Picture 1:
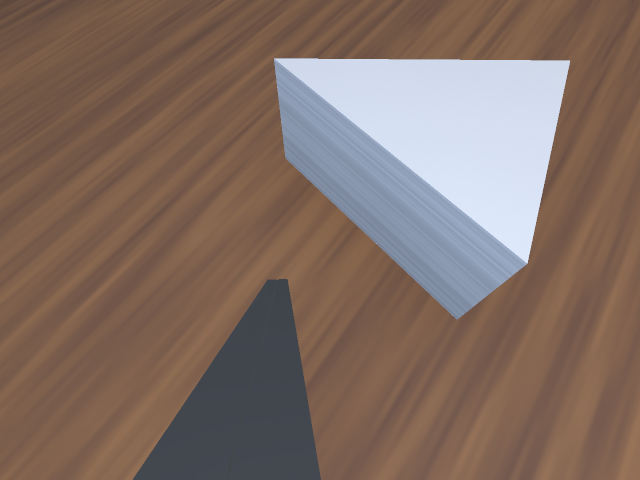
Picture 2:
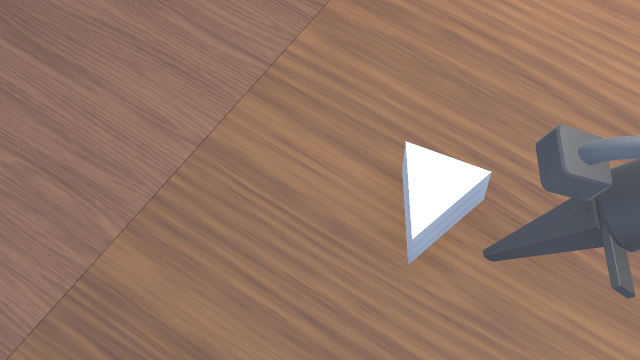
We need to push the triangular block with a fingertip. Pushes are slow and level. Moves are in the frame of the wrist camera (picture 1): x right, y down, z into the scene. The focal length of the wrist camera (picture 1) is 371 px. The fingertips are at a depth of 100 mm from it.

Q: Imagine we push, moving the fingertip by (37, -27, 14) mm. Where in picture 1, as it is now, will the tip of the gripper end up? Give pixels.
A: (403, 201)

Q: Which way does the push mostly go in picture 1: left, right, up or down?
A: right

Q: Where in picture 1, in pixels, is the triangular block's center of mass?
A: (428, 166)

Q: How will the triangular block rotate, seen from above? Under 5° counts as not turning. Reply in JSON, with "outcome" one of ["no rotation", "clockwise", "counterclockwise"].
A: {"outcome": "no rotation"}
